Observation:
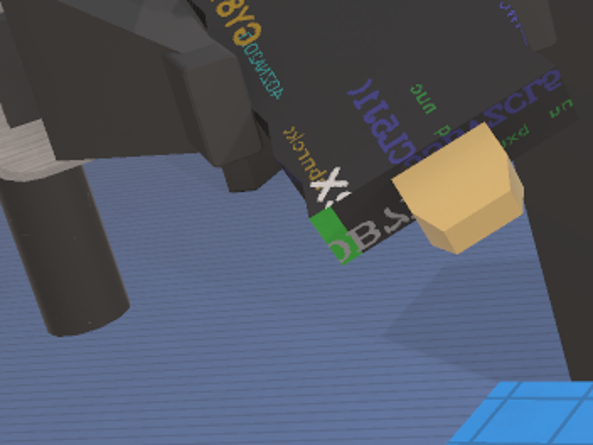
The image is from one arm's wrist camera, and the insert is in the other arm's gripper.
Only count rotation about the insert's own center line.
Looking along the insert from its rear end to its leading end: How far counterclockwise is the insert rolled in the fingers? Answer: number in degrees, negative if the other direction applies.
-17.7

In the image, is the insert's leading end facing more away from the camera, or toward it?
toward

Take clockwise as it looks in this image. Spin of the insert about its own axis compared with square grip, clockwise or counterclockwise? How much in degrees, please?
counterclockwise, 17.7°

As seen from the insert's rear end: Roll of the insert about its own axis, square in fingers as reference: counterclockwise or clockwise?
clockwise

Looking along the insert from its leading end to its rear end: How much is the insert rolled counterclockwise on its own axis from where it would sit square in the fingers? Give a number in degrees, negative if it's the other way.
17.7
